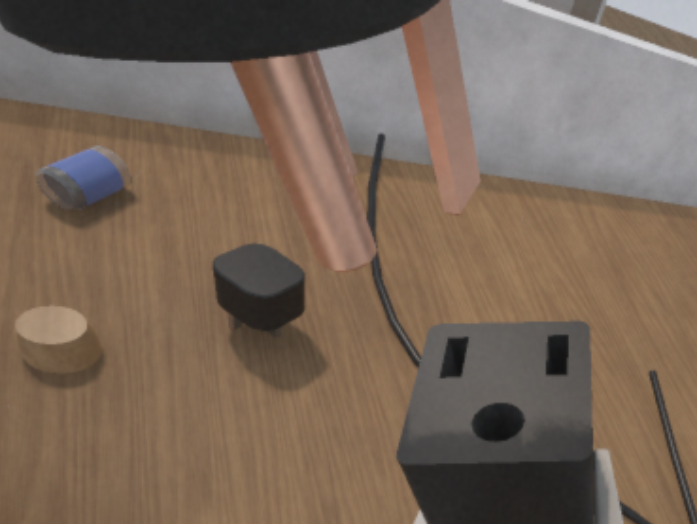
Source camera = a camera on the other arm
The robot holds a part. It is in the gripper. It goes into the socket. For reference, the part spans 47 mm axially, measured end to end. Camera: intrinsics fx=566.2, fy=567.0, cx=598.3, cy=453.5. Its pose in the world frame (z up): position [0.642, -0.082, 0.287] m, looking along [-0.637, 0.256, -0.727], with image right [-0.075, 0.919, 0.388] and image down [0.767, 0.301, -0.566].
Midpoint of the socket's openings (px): (502, 384)
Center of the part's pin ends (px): (378, 222)
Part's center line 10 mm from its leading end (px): (337, 98)
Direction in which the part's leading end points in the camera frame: [0.01, 0.63, 0.78]
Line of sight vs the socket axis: 46.8°
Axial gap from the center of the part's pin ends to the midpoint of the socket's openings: 20.4 mm
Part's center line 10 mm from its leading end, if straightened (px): (337, 98)
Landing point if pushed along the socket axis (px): (431, 386)

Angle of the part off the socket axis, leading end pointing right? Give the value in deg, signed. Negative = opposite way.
0.0

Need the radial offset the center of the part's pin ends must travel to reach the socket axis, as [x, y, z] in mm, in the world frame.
[-0.9, 7.6, 3.3]

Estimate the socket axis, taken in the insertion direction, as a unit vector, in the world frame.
[-0.01, 0.40, -0.92]

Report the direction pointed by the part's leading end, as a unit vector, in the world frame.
[-0.01, 0.40, -0.92]

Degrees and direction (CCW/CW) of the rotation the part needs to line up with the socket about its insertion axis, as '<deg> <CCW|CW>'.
10.8 CCW

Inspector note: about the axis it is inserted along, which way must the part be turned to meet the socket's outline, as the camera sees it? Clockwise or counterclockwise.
counterclockwise
